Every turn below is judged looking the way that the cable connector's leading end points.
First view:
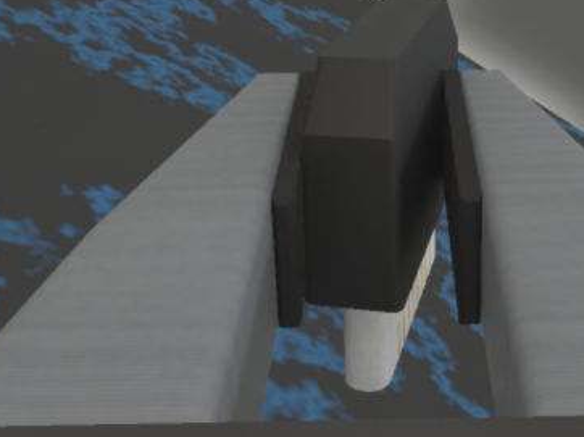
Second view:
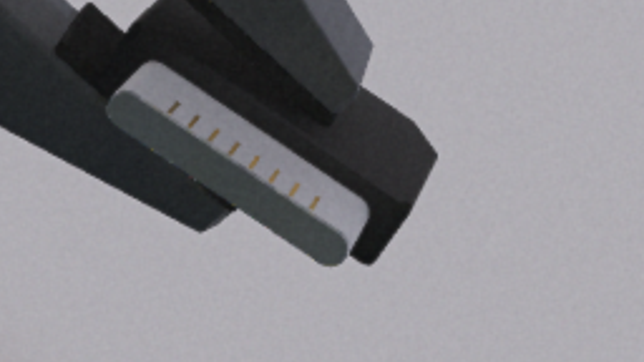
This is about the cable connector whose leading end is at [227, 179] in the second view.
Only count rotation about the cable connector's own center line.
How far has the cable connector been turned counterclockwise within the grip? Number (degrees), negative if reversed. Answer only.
-12
